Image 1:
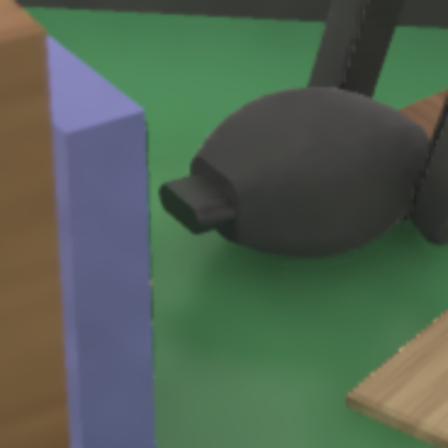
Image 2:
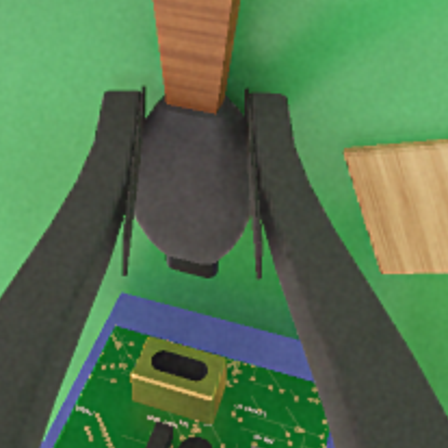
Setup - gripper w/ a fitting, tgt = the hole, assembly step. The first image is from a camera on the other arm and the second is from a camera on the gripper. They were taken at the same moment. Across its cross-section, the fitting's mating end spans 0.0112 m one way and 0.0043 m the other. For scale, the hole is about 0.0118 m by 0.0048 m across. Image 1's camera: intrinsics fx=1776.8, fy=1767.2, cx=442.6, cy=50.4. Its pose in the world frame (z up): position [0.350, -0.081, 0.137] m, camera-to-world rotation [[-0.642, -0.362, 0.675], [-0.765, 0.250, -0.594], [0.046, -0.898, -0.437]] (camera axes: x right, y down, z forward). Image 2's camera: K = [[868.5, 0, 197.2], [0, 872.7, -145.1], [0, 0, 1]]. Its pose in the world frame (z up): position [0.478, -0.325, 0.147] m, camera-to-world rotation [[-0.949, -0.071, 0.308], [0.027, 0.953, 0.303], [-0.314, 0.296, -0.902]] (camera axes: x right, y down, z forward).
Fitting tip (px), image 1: (178, 209)
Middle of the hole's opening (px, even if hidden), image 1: (81, 173)
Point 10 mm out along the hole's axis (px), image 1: (150, 152)
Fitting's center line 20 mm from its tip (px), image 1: (301, 173)
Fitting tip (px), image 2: (192, 266)
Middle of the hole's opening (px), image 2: (179, 365)
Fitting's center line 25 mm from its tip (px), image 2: (194, 161)
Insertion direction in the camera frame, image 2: [0.00, 0.95, 0.31]
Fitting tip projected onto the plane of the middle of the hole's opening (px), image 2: (192, 322)
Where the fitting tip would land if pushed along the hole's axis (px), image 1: (82, 241)
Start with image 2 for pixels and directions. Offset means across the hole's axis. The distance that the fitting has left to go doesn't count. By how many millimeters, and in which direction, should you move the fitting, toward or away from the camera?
10.4 mm toward the camera
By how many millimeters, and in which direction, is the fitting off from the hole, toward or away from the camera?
10.4 mm away from the camera
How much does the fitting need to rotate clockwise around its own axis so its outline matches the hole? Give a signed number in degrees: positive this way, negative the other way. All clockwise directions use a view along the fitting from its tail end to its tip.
0
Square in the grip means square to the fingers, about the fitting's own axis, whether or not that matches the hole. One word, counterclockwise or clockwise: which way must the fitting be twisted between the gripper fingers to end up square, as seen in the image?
counterclockwise
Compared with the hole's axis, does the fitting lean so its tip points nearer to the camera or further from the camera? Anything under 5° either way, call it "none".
none
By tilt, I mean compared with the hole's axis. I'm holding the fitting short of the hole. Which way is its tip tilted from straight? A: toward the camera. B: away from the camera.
A
